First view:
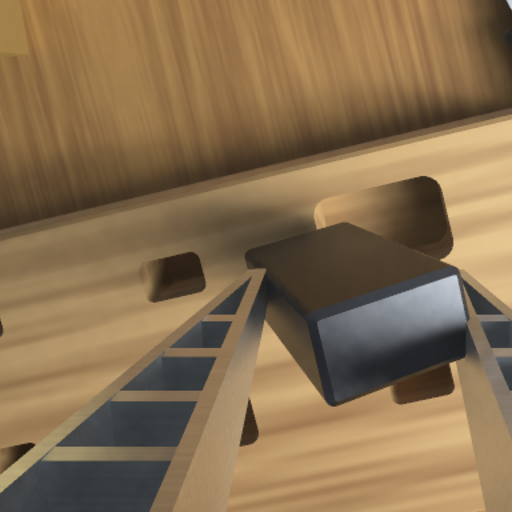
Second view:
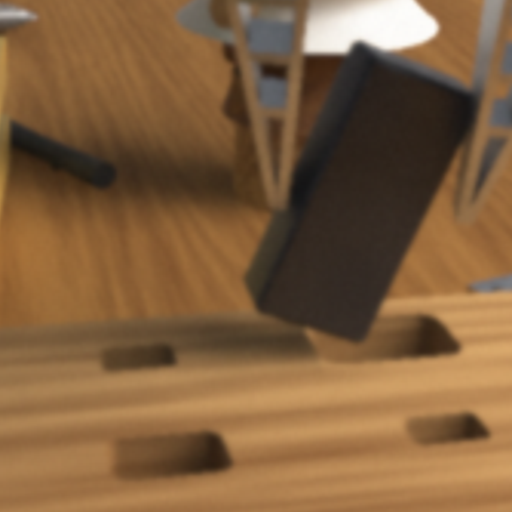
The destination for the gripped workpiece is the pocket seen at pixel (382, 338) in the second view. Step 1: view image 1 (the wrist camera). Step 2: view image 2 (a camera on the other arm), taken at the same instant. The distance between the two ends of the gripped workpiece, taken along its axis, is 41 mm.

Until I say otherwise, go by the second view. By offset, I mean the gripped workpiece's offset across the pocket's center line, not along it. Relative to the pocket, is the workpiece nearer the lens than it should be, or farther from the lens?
Nearer

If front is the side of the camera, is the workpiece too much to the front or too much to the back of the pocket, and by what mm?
Too much to the front, 6.0 mm.

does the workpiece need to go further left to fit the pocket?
no

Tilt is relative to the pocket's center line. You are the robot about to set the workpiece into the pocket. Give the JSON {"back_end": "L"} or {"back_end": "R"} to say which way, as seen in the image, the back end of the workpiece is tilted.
{"back_end": "R"}

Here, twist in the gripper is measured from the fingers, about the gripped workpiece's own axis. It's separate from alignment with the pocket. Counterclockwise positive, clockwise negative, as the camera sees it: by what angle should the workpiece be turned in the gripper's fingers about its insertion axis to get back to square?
-13°

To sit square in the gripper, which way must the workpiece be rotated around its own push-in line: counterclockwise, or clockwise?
It must be rotated clockwise, by 13 degrees.

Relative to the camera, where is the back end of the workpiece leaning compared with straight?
Away from the camera

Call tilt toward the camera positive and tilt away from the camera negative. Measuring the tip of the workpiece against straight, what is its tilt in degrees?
+6°
